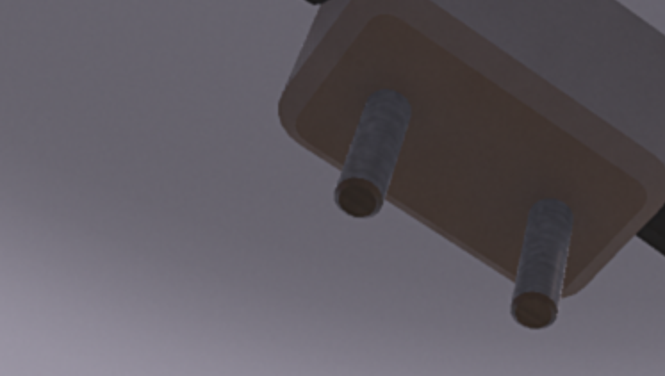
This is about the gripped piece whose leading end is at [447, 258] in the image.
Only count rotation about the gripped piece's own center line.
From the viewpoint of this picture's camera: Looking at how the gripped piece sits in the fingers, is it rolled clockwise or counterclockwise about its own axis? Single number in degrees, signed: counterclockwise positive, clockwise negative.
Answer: 2
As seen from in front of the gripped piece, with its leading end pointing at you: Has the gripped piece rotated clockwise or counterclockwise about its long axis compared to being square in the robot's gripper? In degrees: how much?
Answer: 2° counterclockwise
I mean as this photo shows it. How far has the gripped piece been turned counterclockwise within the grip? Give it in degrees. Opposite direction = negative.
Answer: 2
